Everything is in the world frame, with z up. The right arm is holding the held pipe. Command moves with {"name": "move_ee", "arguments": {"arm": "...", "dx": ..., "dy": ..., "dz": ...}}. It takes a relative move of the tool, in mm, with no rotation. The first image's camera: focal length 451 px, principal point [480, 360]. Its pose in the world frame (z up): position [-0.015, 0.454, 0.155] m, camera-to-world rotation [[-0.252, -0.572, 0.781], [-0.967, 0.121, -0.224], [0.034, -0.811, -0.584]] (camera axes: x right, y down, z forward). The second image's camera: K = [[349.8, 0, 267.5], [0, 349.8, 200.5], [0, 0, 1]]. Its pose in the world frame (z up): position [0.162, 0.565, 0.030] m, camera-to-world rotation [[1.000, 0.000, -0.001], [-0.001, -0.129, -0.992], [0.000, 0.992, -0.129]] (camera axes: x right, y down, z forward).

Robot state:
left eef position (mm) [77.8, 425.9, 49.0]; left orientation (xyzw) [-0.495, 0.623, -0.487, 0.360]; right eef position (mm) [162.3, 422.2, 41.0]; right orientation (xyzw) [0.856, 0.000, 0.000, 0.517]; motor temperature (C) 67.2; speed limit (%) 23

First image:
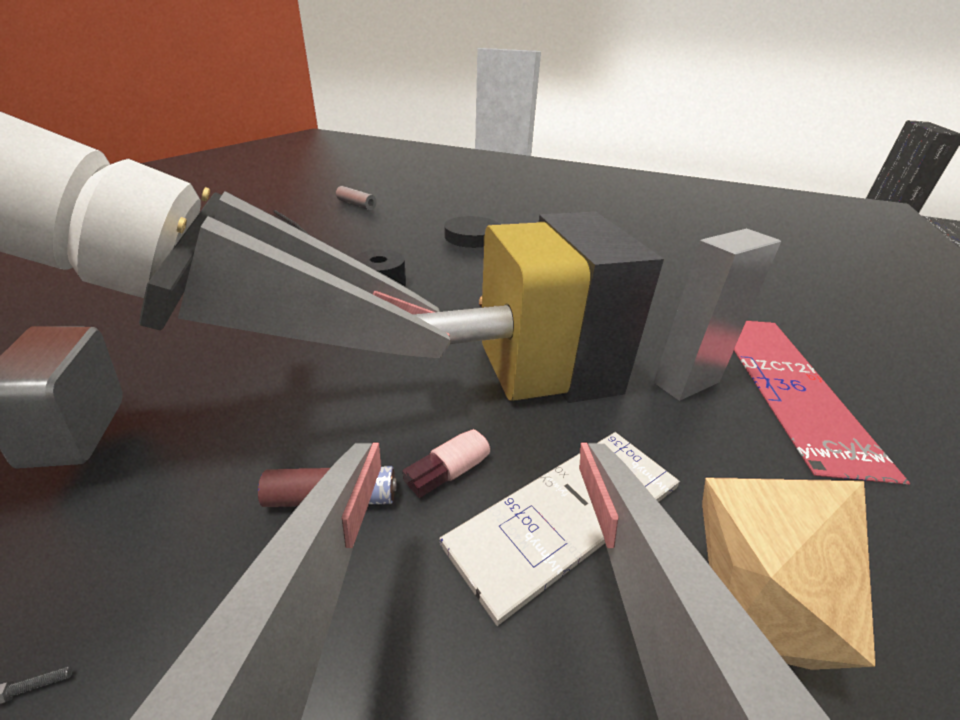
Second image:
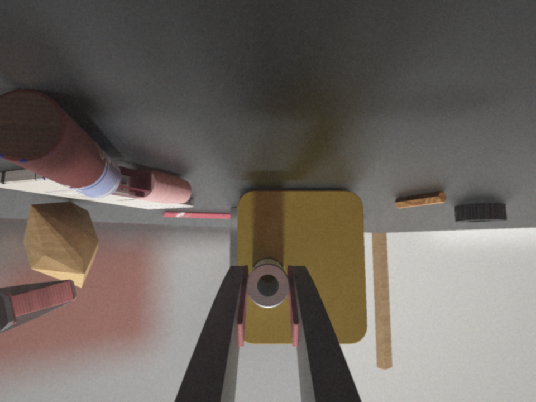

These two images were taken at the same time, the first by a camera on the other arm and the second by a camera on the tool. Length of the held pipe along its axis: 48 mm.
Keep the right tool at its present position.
{"name": "move_ee", "arguments": {"arm": "right", "dx": 0.0, "dy": 0.0, "dz": 0.0}}
